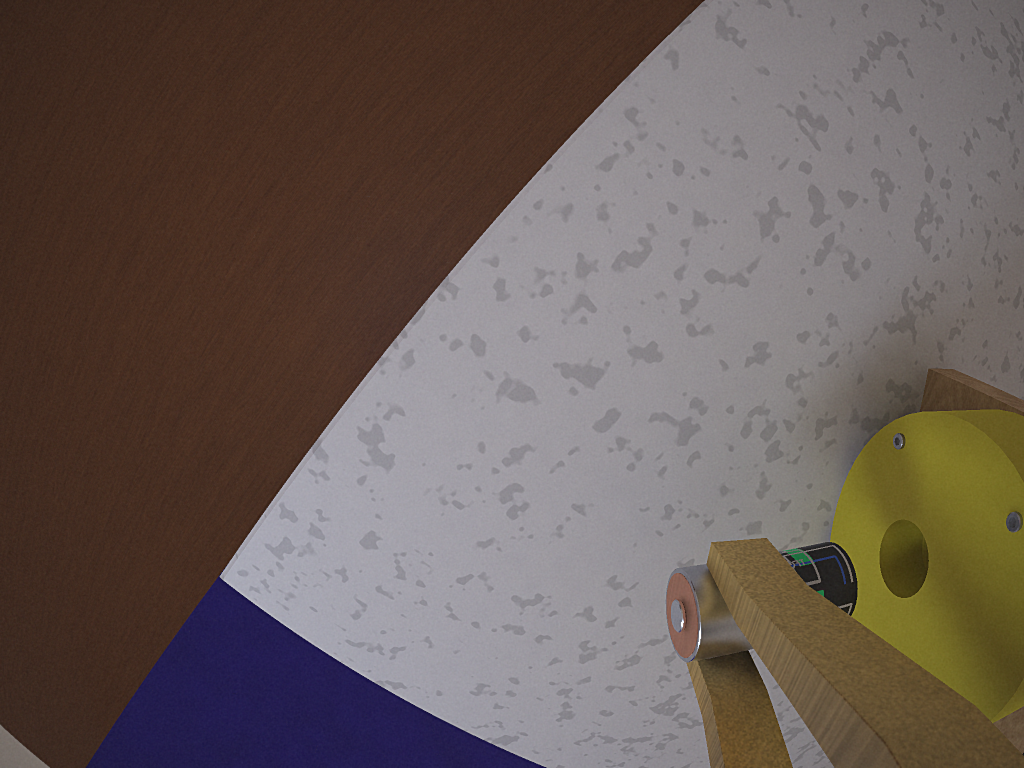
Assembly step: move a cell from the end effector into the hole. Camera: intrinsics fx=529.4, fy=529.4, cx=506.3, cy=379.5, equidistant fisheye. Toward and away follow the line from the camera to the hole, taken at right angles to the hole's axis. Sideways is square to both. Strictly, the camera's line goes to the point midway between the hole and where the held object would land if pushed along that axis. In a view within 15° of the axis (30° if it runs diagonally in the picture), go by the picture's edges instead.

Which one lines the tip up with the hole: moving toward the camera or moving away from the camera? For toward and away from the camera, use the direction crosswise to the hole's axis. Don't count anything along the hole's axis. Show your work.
Tip at (832,584), hole at (902,559)
Gap along the axis ≈ 34.6 mm
Pushed straight in, it lands at (913,568)
Its miss has a component of 9.6 px toward the camera
Scale that way ≈ 1.91 px/mm
Offset = 9.6 / 1.91 = 5.0 mm
=> Away
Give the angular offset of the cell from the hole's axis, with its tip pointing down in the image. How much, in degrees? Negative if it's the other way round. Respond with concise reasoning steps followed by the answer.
Tip at (832,584)
50 mm back along its center line: (680,615)
If it were straight, that would be at (677,603)
The difference has a component of 12.0 px down in the image
At about 3.65 px/mm, that's 12.0 / 3.65 = 3.3 mm
Its tail end leans asin(3.3 / 50) = 4° that way, so its tip points up in the image
=> -4
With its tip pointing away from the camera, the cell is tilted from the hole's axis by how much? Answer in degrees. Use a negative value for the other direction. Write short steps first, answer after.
If it were straight, the cell would be seen about 56° from end-on
It's seen about 54° from end-on
Its tail end leans 56 - 54 = 2° toward the camera, so its tip points away from the camera
=> 2
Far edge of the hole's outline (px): (879,564)
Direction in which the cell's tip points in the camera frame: [1.00, -0.04, 0.05]
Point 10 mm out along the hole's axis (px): (881,563)
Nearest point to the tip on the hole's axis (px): (822,573)
